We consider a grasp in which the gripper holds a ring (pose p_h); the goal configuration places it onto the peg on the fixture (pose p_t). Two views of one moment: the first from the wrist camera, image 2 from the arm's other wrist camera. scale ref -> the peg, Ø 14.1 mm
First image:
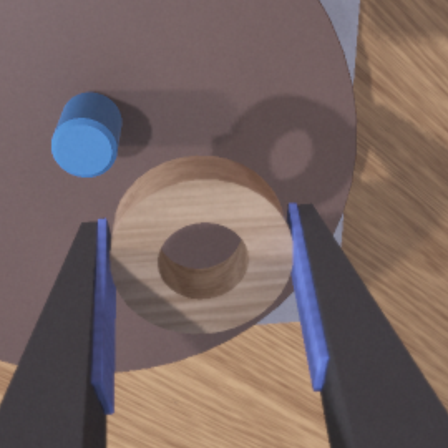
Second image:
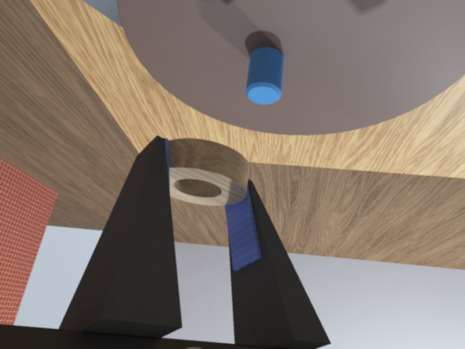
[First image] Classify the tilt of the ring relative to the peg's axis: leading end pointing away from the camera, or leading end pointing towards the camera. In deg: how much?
0°
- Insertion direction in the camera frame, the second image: [0.12, -0.91, 0.40]
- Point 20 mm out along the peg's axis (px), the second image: (258, 140)
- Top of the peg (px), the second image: (263, 95)
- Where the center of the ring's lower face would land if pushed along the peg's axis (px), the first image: (192, 145)
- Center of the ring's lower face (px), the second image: (202, 161)
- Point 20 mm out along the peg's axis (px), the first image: (72, 191)
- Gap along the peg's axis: 38.6 mm
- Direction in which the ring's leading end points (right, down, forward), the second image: [0.13, -0.90, 0.41]
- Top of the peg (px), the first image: (83, 150)
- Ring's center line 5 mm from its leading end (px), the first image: (202, 248)
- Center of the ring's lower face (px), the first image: (200, 233)
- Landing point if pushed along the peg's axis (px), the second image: (219, 63)
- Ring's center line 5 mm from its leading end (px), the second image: (200, 176)

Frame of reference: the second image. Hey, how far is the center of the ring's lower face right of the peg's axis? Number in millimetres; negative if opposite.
-17.8

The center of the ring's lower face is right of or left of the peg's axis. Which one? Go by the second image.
Left
